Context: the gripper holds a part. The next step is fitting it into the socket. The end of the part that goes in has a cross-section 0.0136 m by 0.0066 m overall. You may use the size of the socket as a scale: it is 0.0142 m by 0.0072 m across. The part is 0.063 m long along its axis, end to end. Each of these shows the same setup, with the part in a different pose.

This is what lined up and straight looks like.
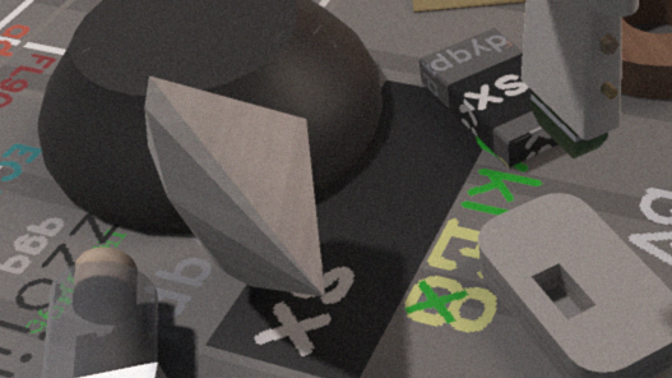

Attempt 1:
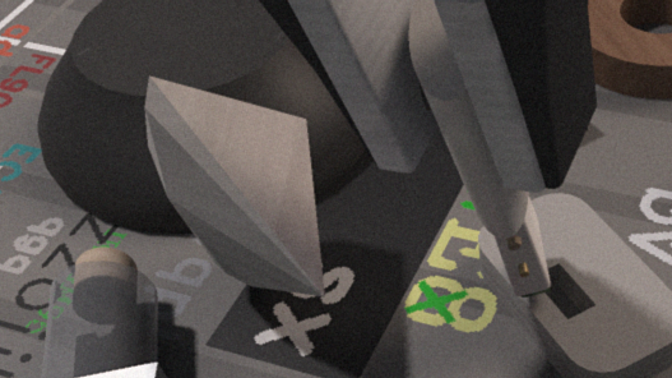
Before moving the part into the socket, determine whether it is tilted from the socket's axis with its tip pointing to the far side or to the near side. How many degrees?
6.8° to the far side
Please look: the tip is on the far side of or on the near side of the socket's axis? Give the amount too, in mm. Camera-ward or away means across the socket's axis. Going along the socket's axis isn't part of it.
2 mm to the far side
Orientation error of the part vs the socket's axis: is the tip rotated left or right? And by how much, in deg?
12.1° right
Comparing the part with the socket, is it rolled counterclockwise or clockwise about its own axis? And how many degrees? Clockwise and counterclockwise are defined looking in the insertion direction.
24.4° clockwise
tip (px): [533, 273]

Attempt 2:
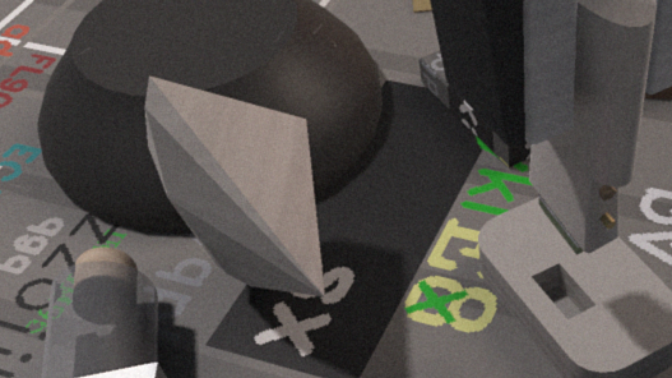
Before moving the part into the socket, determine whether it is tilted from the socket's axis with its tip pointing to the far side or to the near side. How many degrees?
12.4° to the far side
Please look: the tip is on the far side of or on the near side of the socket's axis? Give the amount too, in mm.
1 mm to the near side
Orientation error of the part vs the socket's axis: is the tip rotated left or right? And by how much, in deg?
0.2° right
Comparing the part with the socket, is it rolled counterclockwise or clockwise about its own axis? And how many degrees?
0.0°
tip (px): [572, 227]

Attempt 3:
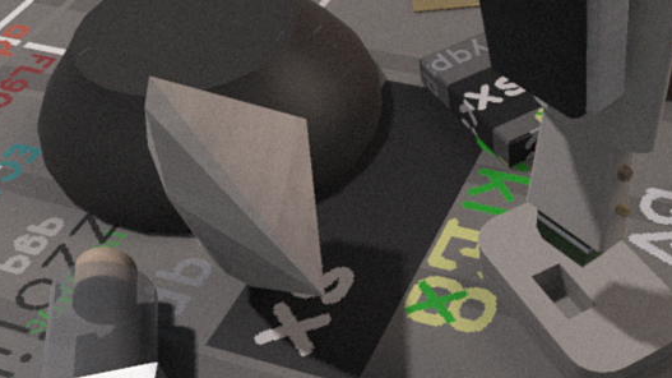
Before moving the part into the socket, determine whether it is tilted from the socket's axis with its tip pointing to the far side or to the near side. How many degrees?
4.7° to the near side
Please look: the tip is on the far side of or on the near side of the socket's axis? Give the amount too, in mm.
2 mm to the near side
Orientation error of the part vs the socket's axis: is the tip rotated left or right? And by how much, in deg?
4.1° left
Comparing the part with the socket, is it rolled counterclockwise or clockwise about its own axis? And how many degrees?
11.8° counterclockwise
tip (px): [571, 246]

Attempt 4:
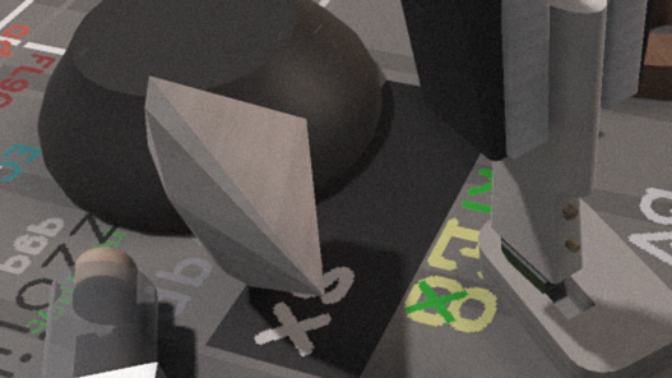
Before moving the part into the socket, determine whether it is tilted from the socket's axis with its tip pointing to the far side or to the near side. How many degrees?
0.0°
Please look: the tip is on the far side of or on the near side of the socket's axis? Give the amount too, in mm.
5 mm to the near side
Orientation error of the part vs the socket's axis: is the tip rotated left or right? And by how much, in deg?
0.0°
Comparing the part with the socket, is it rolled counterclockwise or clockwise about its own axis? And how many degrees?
6.3° counterclockwise
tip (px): [536, 271]
